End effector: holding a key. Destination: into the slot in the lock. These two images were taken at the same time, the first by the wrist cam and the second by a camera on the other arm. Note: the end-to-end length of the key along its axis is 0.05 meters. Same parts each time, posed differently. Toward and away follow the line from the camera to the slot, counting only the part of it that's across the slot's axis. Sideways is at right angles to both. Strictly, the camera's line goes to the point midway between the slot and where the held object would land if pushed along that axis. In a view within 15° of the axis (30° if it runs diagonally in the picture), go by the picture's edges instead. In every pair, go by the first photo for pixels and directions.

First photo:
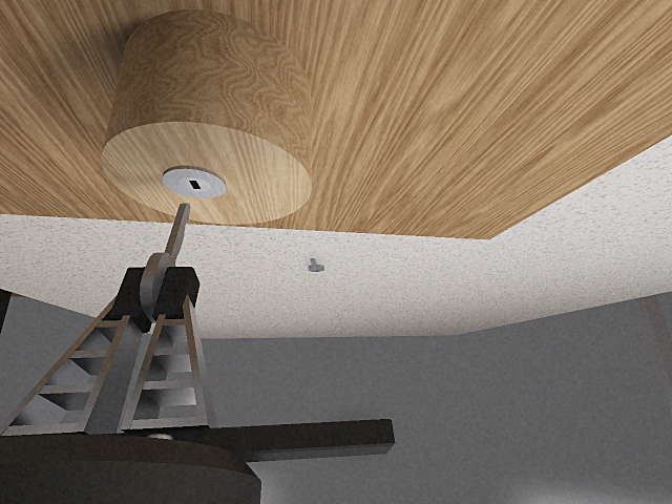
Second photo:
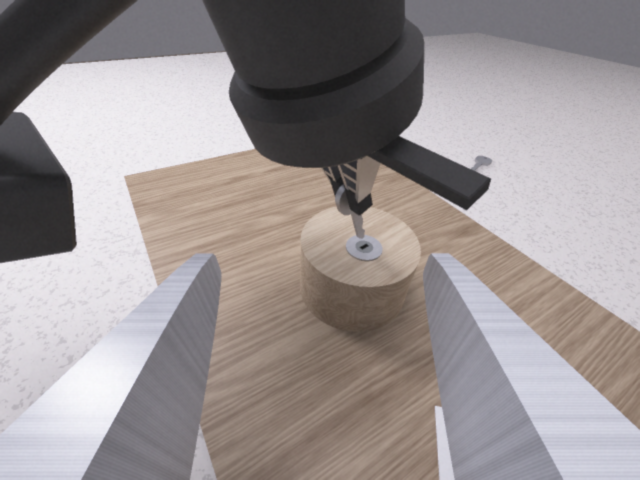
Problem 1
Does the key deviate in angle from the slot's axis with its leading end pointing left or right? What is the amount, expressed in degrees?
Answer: right, 6°

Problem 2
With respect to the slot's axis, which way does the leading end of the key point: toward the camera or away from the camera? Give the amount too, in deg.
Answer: away, 20°

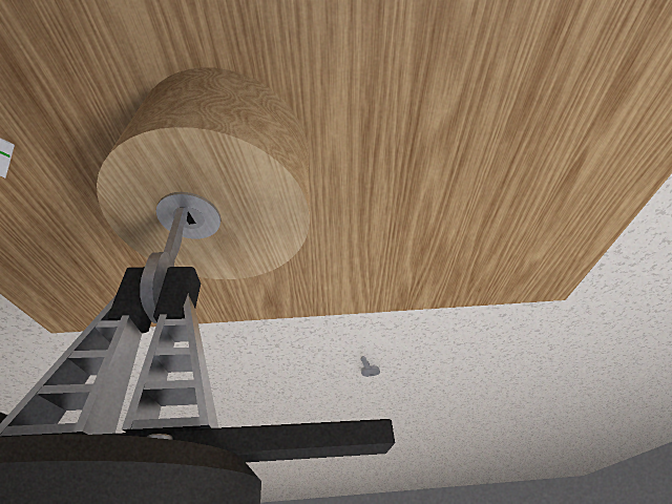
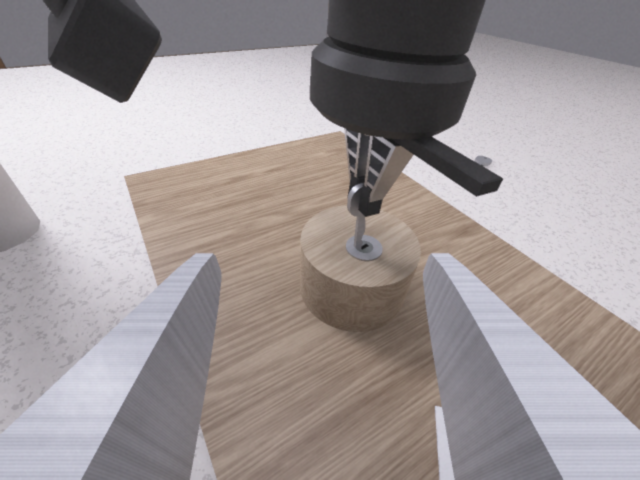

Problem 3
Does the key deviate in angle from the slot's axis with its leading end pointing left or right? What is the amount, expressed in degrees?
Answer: left, 2°

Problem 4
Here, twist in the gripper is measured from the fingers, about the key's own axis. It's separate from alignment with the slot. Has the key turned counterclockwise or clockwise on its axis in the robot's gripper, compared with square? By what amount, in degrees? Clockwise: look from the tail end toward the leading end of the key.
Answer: 0°

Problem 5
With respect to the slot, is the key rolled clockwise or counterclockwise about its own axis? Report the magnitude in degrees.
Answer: clockwise, 12°

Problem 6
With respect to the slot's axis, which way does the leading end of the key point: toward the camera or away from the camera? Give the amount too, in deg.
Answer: away, 2°

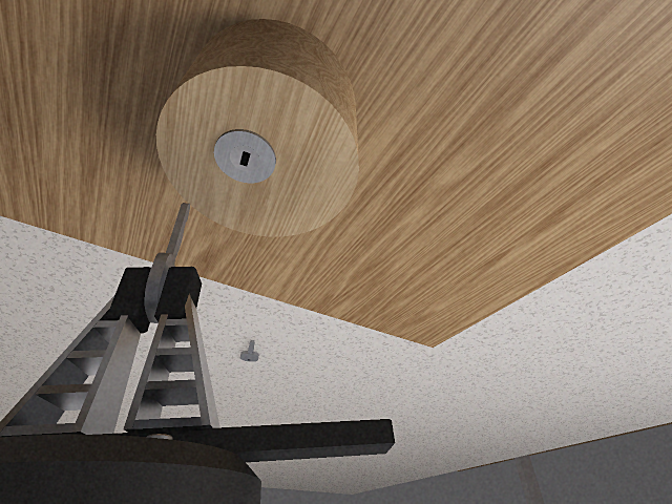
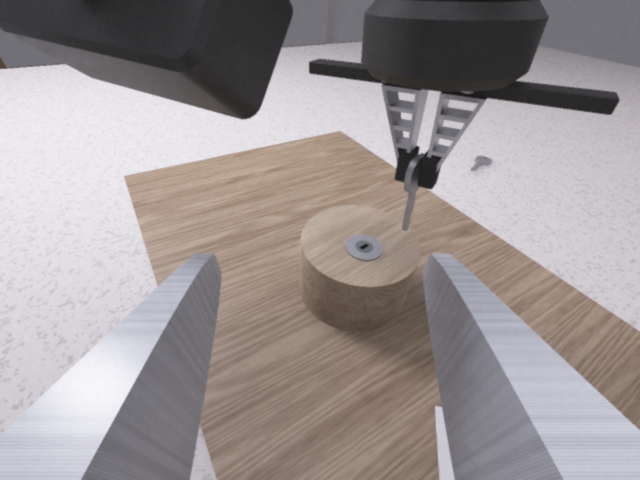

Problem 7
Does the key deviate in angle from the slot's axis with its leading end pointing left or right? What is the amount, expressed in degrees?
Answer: left, 4°

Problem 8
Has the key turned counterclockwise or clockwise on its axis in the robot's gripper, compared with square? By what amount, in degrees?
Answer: clockwise, 10°

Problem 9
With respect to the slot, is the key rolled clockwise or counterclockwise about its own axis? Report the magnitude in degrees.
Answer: counterclockwise, 9°
